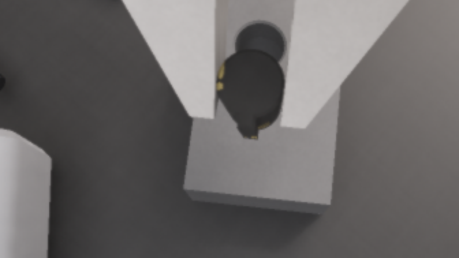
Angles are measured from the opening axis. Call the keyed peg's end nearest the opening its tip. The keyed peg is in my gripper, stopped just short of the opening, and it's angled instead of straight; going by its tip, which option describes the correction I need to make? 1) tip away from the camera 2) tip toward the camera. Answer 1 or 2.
2
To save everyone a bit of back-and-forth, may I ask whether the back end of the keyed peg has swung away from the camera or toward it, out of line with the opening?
Toward
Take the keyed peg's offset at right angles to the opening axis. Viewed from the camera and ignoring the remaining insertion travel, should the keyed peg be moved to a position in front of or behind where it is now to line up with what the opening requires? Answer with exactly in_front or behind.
behind
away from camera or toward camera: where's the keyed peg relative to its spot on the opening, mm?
toward camera, 16 mm
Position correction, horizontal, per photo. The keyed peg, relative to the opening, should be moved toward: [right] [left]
Right
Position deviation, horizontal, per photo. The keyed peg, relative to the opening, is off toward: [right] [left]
Left
